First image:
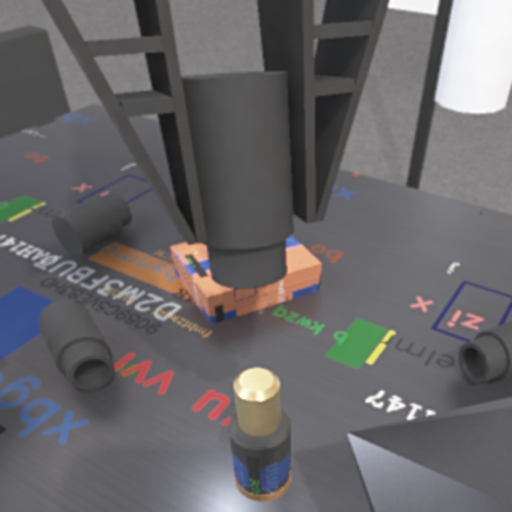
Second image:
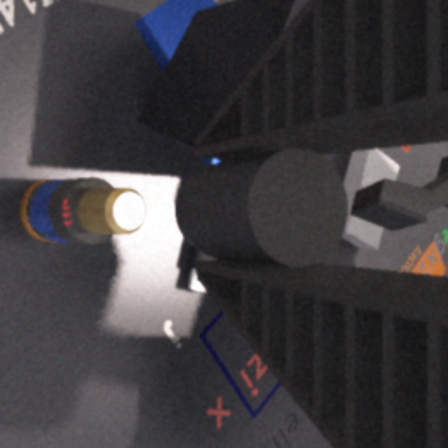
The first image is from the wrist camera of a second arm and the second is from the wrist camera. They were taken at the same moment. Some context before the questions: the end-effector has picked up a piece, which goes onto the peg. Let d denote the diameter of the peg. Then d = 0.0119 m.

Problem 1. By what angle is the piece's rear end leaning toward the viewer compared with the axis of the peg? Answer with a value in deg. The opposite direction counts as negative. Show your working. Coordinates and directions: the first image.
If it were straight, the piece would be seen about 57° from end-on
It's seen about 70° from end-on
Its rear end leans 70 - 57 = 13° away from the viewer, so its leading end points toward the viewer
So: -13
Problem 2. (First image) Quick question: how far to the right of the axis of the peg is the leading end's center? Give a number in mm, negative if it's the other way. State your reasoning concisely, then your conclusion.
Leading end at (249, 274), peg at (256, 379)
Gap along the axis ≈ 30.7 mm
Pushed straight on, it lands at (256, 380)
Its miss has a component of 0.1 px to the right
Scale that way ≈ 3.91 px/mm
Offset = 0.1 / 3.91 = 0.0 mm
So: 0.0
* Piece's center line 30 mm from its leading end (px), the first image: (231, 104)
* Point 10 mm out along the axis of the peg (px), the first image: (254, 349)
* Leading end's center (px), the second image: (208, 211)
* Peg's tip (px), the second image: (129, 210)
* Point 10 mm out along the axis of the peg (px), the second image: (152, 211)
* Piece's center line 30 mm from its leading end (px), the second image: (286, 207)
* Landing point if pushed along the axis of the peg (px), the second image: (130, 210)
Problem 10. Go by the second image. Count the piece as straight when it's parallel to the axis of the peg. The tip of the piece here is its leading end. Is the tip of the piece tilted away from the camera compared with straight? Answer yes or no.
yes
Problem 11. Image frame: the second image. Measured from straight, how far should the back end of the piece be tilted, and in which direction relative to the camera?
13°, away from the camera
